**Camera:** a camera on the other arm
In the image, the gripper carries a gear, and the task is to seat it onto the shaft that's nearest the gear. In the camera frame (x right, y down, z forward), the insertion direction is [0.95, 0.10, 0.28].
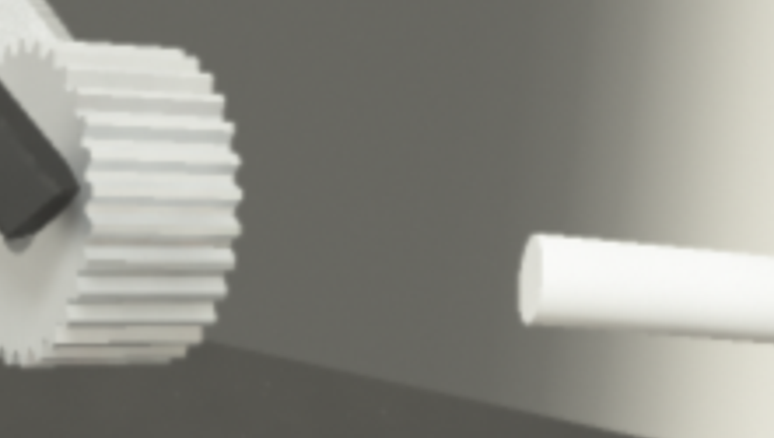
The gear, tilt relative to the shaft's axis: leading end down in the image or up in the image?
up
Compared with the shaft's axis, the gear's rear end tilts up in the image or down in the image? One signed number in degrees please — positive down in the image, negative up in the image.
3.7
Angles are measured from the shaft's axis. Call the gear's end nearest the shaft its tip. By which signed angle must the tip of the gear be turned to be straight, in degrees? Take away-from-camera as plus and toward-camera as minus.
-22.6°
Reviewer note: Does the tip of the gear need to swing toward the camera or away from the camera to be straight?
The tip needs to swing 22.6° toward the camera.
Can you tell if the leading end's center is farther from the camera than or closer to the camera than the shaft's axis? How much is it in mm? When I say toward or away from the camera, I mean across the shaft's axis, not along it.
0.9 mm closer
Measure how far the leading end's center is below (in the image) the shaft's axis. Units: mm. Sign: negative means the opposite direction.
-5.3
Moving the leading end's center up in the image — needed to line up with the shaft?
no
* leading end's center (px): (162, 205)
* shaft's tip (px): (531, 279)
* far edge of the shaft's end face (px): (520, 277)
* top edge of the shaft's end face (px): (535, 234)
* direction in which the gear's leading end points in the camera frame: [0.78, 0.03, 0.63]
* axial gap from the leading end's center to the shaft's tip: 50.0 mm
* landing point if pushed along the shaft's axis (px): (536, 240)
